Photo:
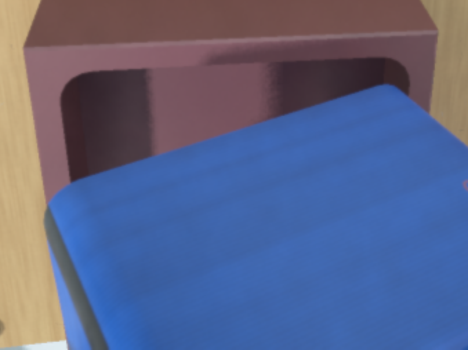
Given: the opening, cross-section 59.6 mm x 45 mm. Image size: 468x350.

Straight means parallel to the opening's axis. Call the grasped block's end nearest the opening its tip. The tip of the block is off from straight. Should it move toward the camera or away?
away

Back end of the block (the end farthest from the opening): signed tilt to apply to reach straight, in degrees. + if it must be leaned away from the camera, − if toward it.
-2°

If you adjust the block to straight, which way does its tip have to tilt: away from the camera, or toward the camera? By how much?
Away from the camera, 2 degrees

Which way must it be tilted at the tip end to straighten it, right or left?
right

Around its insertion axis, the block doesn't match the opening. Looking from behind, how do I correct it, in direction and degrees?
Clockwise by 2°

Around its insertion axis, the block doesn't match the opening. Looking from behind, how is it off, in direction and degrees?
Counter-clockwise by 2°
